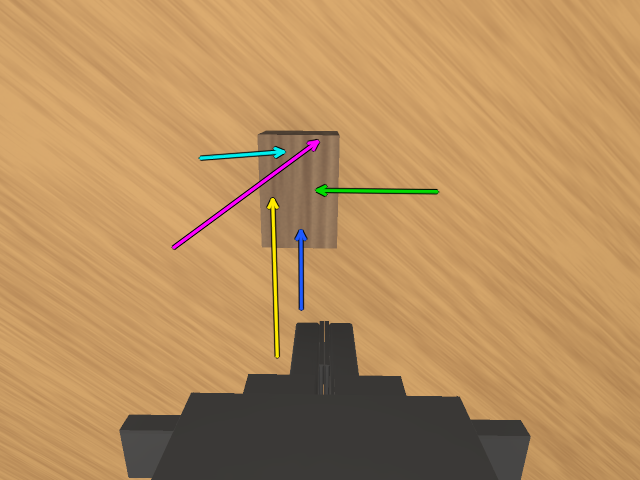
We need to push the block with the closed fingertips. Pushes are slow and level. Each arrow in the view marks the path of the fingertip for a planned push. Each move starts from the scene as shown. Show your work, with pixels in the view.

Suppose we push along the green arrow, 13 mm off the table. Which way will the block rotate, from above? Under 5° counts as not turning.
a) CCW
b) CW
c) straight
Center of mass: (300, 187)
Path: (436, 191) to (317, 190)
The line of the push goes through the center of mass.
That leaves almost no lever to turn it.
Answer: c

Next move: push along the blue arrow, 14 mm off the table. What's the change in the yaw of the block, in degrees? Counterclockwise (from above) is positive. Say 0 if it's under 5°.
Center of mass: (300, 187)
Path: (301, 308) to (300, 231)
The line of the push goes through the center of mass.
That leaves almost no lever to turn it.
Answer: 0
